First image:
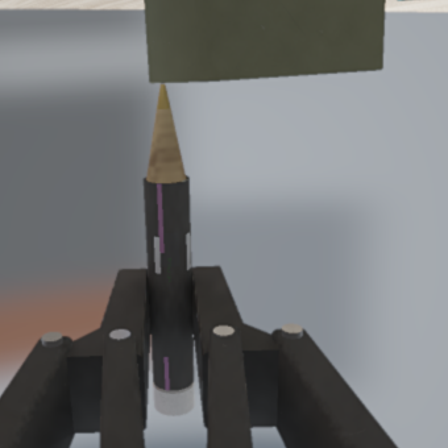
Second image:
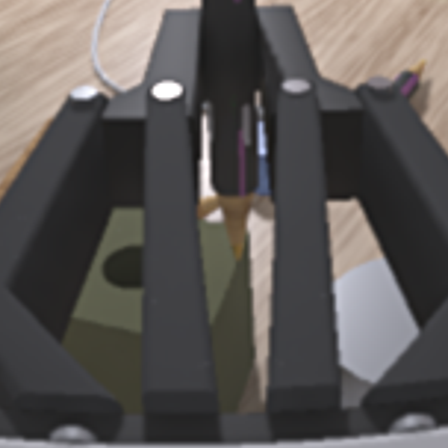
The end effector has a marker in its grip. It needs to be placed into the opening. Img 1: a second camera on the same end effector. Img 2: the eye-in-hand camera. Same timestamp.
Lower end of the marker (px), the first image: [162, 83]
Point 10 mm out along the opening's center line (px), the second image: [129, 239]
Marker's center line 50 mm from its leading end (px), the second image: [231, 100]
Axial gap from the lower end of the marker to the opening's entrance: 0.2 mm

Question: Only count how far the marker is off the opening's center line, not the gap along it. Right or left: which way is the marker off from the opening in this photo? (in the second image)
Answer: It's off to the right.

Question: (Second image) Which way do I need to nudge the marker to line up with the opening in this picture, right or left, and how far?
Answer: Left, 28.7 mm
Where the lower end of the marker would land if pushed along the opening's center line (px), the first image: [162, 83]
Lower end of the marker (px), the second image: [237, 258]
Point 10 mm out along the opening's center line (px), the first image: [273, 115]
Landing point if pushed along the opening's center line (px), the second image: [237, 259]

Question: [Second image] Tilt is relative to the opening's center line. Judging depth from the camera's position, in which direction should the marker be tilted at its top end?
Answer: Toward the camera's position

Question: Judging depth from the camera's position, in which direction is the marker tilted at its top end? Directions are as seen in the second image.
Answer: Away from the camera's position
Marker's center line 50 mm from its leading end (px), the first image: [169, 261]
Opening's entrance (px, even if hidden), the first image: [272, 76]

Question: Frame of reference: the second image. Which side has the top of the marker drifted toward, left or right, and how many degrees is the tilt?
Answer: Right, 2°

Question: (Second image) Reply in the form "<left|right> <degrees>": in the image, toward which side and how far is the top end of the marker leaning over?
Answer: right 2
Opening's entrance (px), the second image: [134, 266]

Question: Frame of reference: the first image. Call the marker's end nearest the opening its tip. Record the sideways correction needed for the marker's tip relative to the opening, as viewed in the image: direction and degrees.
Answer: Left, 2°
